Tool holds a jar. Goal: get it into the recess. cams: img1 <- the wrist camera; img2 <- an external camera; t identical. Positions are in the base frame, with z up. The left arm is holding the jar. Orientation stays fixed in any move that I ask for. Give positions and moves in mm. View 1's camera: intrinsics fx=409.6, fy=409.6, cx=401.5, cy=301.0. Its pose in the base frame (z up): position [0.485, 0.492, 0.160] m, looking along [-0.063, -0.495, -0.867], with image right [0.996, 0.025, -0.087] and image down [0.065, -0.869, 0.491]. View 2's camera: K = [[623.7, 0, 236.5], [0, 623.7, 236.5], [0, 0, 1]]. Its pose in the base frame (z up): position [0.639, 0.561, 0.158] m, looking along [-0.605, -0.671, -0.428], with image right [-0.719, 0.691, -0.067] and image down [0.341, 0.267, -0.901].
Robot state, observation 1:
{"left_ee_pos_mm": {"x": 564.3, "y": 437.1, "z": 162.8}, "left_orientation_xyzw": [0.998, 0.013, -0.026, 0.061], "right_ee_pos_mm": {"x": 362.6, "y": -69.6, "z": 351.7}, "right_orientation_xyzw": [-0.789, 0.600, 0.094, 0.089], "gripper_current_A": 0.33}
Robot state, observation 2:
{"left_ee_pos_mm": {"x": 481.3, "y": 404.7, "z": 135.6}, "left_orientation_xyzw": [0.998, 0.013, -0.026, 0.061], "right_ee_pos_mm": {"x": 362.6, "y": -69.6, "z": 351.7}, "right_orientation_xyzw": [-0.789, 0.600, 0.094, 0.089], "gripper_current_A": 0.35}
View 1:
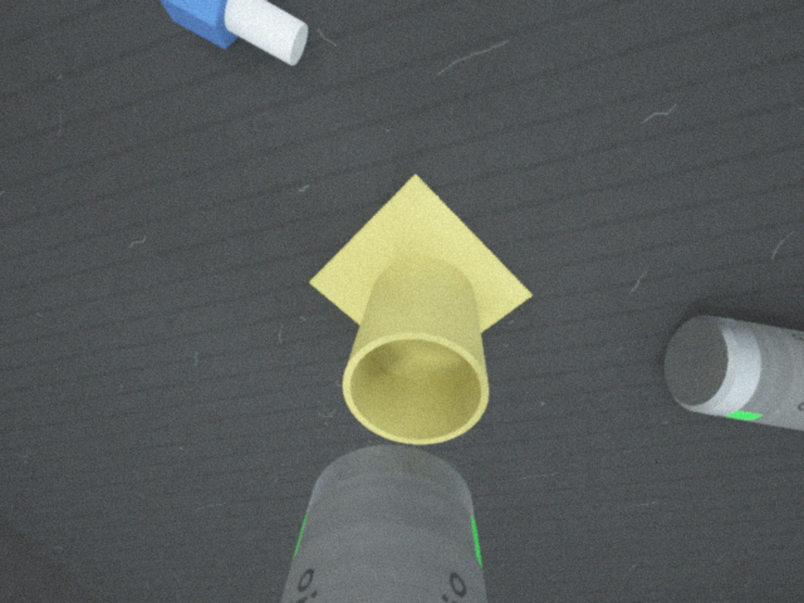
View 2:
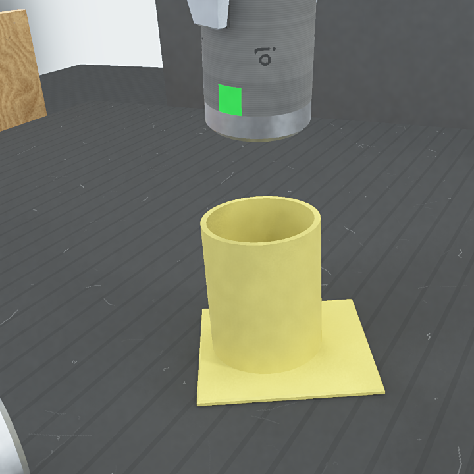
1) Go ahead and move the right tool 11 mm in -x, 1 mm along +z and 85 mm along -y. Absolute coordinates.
{"x": 351.6, "y": -154.6, "z": 352.7}
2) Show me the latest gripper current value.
0.35 A
